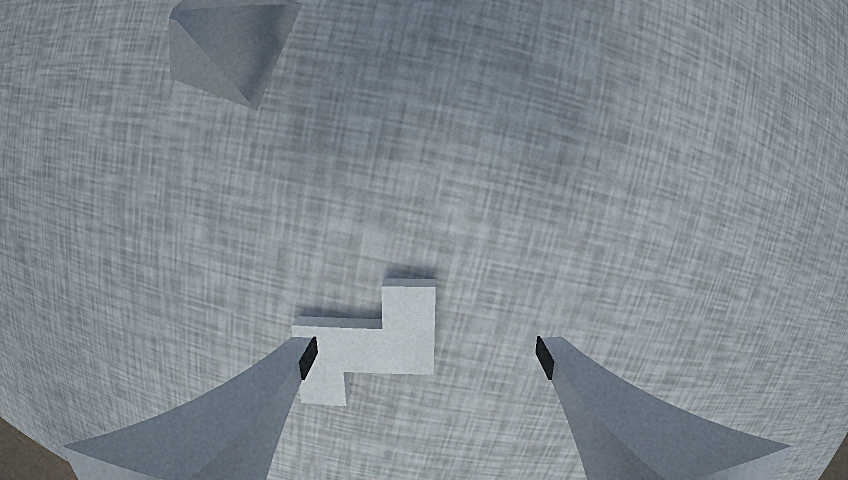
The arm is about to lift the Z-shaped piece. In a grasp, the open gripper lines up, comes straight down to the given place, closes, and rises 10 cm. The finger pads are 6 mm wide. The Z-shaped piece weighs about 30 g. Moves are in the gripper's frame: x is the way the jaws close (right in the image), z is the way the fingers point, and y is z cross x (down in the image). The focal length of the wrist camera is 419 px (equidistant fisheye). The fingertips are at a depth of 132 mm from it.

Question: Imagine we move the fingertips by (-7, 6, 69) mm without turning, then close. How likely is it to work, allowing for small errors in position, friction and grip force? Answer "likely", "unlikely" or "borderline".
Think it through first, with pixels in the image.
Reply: Open fingertips: (338, 289) and (486, 290)
Their height above the table: 4 mm
Way in: clear.
The fingers overlap it by 7 mm from their tips.
Width at the pads: 24 mm
Once gripped, the pads press on it head-on.
Weight: about 30 g
Center of mass: (363, 345), 38 mm horizontally from the middle of where it's gripped
The pads can hold that.
Answer: likely

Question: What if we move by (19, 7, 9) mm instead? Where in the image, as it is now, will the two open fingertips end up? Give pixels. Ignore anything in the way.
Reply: (377, 353) and (576, 348)

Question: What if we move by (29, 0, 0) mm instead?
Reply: (403, 346) and (614, 339)
